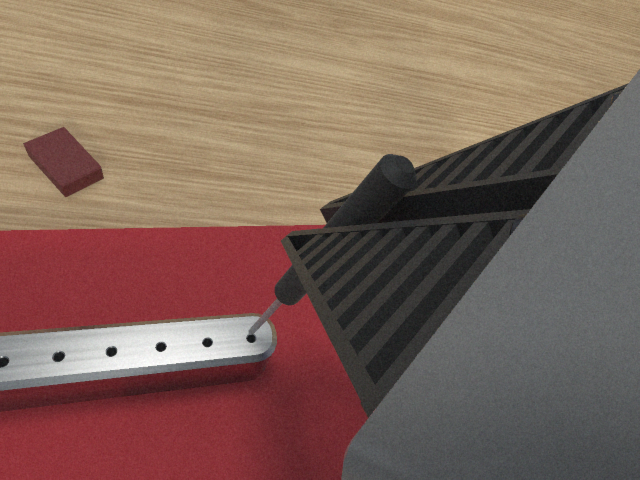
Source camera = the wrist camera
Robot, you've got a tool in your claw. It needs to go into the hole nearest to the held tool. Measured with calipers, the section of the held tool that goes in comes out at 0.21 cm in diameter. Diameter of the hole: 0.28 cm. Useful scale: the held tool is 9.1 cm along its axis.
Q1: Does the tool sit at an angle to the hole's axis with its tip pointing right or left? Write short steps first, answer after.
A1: Tip at (248, 334)
50 mm back along its center line: (310, 267)
If it were straight, that would be at (271, 264)
The difference has a component of 37.7 px right
At about 4.11 px/mm, that's 37.7 / 4.11 = 9.2 mm
Its upper end leans asin(9.2 / 50) = 11° that way, so its tip points left
Final answer: left
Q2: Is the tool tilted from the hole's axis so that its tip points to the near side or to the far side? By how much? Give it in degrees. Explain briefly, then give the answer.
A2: Tip at (248, 334)
50 mm back along its center line: (310, 267)
If it were straight, that would be at (271, 264)
The difference has a component of 11.3 px to the far side
At about 3.57 px/mm, that's 11.3 / 3.57 = 3.2 mm
Its upper end leans asin(3.2 / 50) = 4° that way, so its tip points to the near side
Final answer: near side, 4°
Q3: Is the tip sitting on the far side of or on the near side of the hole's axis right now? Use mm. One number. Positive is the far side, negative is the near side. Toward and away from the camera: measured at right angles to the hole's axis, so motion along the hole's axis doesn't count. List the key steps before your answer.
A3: Tip at (248, 334), hole at (251, 338)
Gap along the axis ≈ 1.1 mm
Pushed straight in, it lands at (248, 335)
Its miss has a component of 1.3 px to the far side
Scale that way ≈ 2.9 px/mm
Offset = 1.3 / 2.9 = 0.4 mm
Final answer: 0.4
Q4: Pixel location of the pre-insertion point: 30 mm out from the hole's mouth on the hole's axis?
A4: (263, 302)
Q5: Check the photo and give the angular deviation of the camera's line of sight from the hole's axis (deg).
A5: 20°
